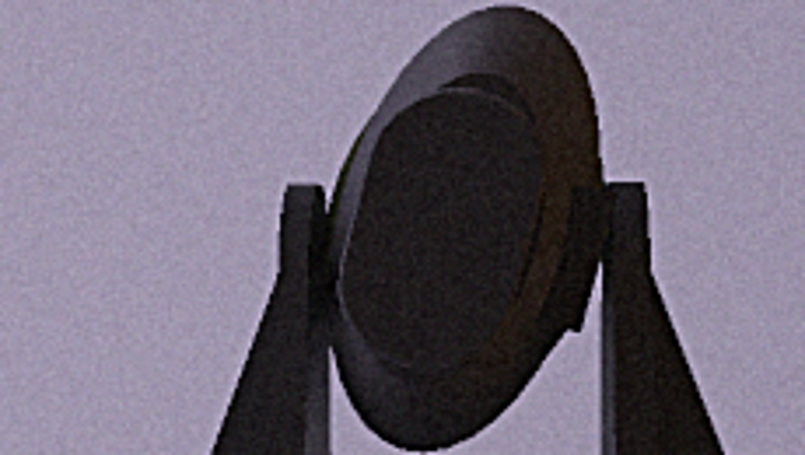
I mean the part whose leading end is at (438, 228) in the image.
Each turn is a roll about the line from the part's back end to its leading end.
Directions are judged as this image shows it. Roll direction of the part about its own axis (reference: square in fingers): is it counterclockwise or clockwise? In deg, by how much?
clockwise, 13 degrees
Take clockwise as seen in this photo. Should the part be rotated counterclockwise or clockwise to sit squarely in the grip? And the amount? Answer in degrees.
counterclockwise, 13 degrees
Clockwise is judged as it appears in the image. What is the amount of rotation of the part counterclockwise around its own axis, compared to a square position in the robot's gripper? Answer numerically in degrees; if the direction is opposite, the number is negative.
-13
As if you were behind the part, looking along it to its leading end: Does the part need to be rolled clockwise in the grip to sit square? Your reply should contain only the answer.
yes
